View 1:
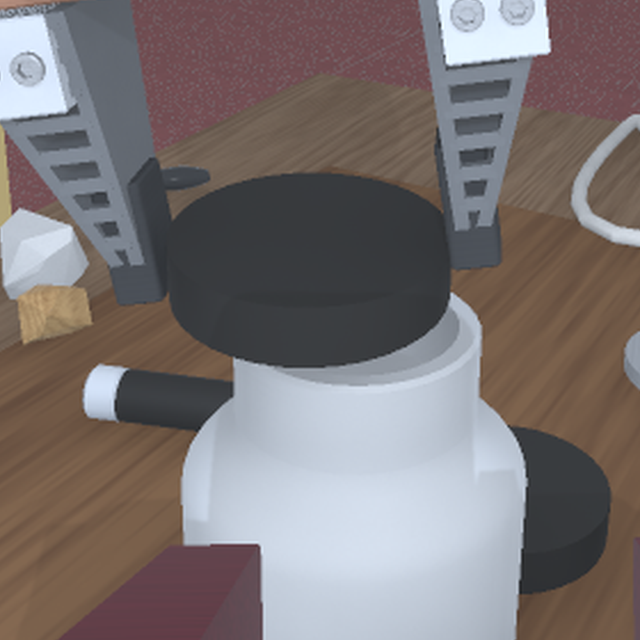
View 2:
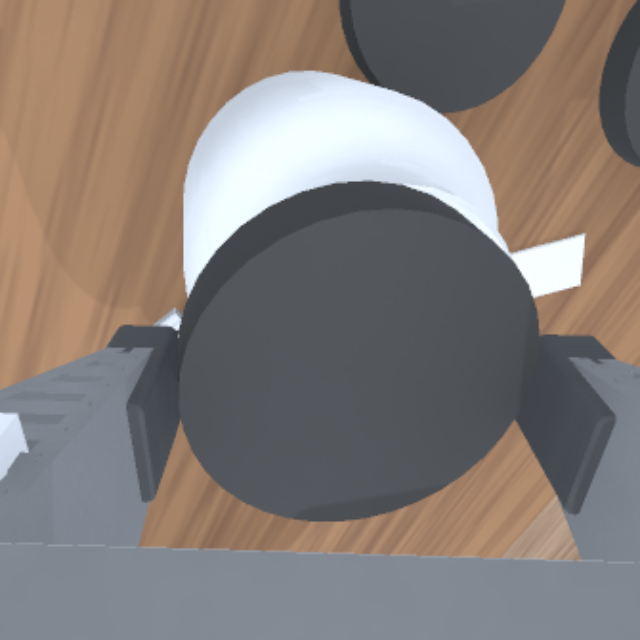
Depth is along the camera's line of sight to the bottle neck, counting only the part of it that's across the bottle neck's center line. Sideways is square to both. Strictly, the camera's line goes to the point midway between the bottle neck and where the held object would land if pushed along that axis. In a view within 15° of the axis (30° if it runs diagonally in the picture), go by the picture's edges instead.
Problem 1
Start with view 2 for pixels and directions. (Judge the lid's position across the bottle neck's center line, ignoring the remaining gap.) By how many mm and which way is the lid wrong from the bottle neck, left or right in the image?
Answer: 7.8 mm left
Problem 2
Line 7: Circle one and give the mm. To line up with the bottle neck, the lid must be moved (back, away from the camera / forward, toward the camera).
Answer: Back, away from the camera, 4.9 mm
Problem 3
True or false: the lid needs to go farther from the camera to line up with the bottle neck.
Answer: True
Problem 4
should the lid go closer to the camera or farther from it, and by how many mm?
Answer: farther from the camera, 4.9 mm
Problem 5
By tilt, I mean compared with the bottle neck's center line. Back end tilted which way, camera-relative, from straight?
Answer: Away from the camera.
